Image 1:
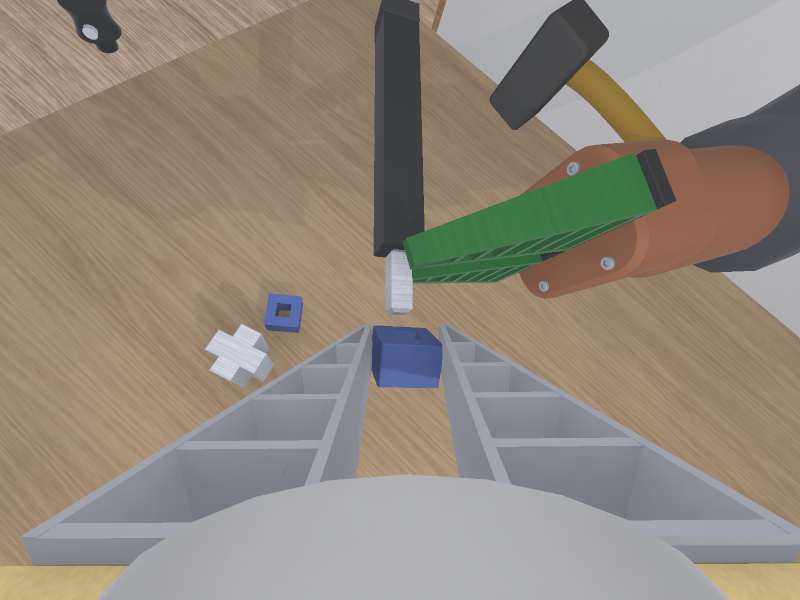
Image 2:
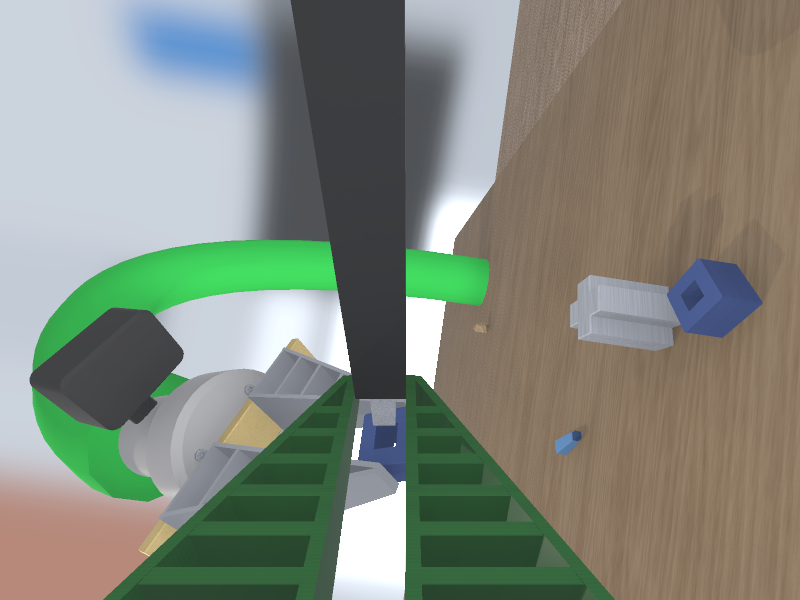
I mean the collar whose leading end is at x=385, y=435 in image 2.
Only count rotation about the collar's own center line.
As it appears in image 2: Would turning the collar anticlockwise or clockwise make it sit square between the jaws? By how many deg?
Clockwise, 14 deg

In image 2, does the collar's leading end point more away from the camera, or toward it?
Toward

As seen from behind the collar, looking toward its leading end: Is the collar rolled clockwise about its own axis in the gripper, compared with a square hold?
Yes

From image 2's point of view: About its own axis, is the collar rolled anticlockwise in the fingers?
Yes

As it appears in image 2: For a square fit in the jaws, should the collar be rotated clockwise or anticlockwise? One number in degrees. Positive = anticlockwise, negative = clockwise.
-14
